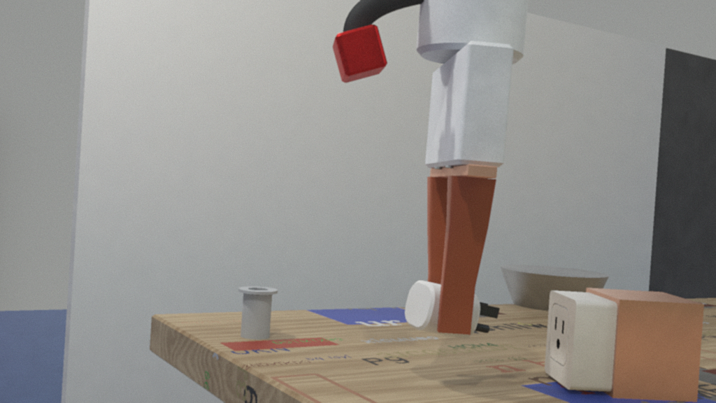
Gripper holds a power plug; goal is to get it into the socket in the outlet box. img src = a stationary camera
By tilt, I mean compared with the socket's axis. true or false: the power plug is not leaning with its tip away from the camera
false

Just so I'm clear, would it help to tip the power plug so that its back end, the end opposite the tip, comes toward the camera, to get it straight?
No

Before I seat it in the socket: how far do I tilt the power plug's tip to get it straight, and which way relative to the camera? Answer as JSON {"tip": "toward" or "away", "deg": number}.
{"tip": "toward", "deg": 20}

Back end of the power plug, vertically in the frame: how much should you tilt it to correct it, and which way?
7°, down

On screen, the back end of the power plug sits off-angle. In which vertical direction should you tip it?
Down

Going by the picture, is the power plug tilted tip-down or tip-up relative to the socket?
tip-down

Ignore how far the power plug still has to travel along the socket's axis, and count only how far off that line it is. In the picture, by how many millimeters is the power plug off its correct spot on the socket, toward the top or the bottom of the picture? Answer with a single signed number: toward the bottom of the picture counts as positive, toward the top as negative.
-6.2 mm

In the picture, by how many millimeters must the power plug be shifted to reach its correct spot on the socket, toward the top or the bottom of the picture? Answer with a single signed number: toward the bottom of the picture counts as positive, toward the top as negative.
+6.2 mm

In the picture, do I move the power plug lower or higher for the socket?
Move it lower in the picture.
